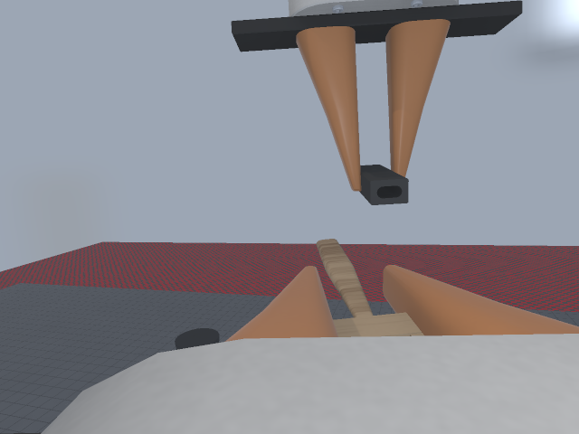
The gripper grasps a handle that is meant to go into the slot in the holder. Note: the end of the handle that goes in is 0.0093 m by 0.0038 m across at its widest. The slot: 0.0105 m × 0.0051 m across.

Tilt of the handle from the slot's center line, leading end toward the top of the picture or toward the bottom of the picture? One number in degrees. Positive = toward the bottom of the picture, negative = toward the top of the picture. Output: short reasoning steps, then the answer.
Leading end at (326, 241)
50 mm back along its center line: (343, 276)
If it were straight, that would be at (337, 289)
The difference has a component of 13.0 px toward the top of the picture
At about 2.99 px/mm, that's 13.0 / 2.99 = 4.3 mm
Its tail end leans asin(4.3 / 50) = 5° that way, so its leading end points toward the bottom of the picture
Answer: +5
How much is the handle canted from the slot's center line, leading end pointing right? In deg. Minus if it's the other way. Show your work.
Leading end at (326, 241)
50 mm back along its center line: (343, 276)
If it were straight, that would be at (337, 289)
The difference has a component of 5.4 px right
At about 3.22 px/mm, that's 5.4 / 3.22 = 1.7 mm
Its tail end leans asin(1.7 / 50) = 2° that way, so its leading end points left
Answer: -2
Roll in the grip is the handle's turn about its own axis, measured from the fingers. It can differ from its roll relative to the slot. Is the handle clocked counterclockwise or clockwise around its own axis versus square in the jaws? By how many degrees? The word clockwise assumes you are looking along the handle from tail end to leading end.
5° counterclockwise
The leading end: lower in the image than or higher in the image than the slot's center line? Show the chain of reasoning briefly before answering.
Leading end at (326, 241), slot at (389, 192)
Gap along the axis ≈ 0.5 mm
Pushed straight in, it lands at (326, 241)
Its miss has a component of 49.7 px toward the bottom of the picture
Scale that way ≈ 2.26 px/mm
Offset = 49.7 / 2.26 = 22.0 mm
Answer: lower
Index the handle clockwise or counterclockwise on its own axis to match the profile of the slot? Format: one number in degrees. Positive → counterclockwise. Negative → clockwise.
-2
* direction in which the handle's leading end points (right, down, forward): [-0.01, -0.15, 0.99]
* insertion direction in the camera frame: [0.02, -0.24, 0.97]
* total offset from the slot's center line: 34.3 mm
